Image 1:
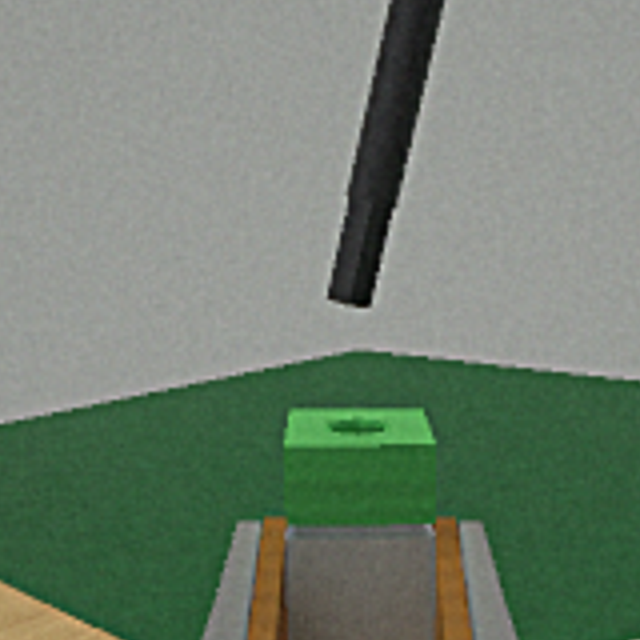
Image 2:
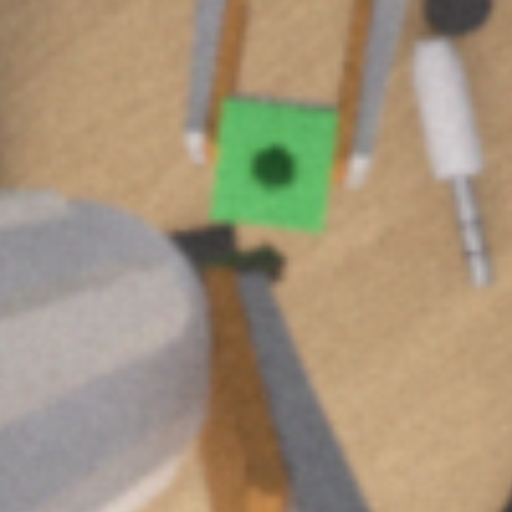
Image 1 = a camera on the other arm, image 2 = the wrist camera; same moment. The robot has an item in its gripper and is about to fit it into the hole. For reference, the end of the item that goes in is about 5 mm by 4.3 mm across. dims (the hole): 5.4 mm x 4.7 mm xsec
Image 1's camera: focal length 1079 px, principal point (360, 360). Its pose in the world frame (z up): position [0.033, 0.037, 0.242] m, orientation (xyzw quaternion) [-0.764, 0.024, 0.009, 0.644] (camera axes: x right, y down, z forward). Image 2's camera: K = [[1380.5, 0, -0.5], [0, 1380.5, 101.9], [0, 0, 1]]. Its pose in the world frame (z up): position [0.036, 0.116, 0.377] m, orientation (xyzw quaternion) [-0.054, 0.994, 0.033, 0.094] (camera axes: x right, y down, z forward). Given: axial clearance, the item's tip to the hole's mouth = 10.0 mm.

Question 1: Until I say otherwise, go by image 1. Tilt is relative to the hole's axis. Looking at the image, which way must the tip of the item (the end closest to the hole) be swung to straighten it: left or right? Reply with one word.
right
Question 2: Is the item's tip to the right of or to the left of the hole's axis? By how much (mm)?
1 mm left
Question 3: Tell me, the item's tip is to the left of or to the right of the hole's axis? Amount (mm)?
1 mm left
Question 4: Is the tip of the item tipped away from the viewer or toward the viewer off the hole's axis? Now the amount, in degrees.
1 degree away
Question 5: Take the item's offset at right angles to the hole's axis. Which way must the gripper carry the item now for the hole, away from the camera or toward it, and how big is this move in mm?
Toward the camera, 10 mm.
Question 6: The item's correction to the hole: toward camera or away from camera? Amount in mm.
Toward camera, 10 mm.
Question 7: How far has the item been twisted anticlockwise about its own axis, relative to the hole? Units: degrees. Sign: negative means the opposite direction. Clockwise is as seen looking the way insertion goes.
-1
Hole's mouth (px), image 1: (357, 426)
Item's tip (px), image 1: (348, 303)
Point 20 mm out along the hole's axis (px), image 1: (356, 201)
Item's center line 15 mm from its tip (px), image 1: (383, 149)
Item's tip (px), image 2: (265, 265)
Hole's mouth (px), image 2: (273, 166)
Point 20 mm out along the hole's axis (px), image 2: (266, 186)
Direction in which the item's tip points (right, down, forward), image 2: [0.44, -0.01, 0.90]
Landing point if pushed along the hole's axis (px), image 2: (269, 250)
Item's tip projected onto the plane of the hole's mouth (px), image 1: (349, 404)
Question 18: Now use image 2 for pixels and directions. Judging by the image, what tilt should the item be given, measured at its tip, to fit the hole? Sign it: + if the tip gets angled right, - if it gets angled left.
-13°
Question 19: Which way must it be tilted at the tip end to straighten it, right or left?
left
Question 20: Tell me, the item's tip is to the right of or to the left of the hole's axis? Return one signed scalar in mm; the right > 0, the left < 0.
0
